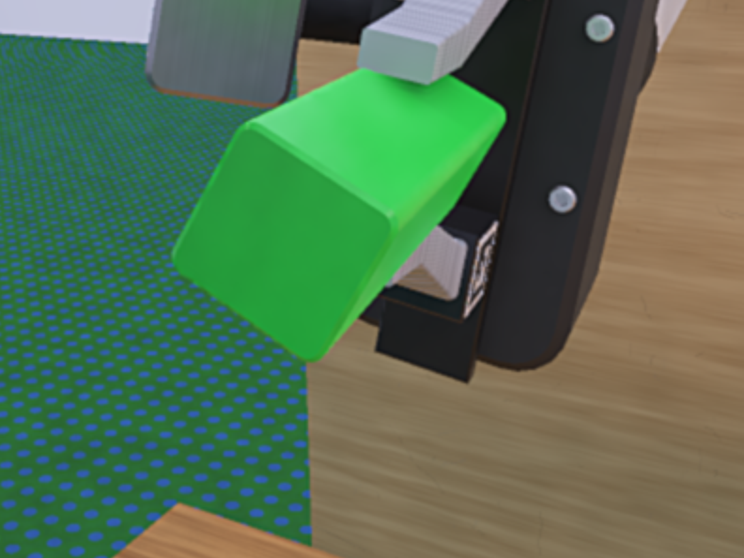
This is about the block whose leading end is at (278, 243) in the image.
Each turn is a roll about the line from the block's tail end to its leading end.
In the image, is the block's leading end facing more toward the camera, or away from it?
toward

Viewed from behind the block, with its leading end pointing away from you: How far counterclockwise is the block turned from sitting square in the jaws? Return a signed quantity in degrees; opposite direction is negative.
19

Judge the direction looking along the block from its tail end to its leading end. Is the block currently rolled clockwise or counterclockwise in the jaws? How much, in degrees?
counterclockwise, 19°

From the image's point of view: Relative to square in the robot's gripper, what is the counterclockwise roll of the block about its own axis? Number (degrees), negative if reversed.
-19

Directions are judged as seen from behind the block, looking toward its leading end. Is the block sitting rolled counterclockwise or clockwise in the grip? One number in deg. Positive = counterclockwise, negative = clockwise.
19
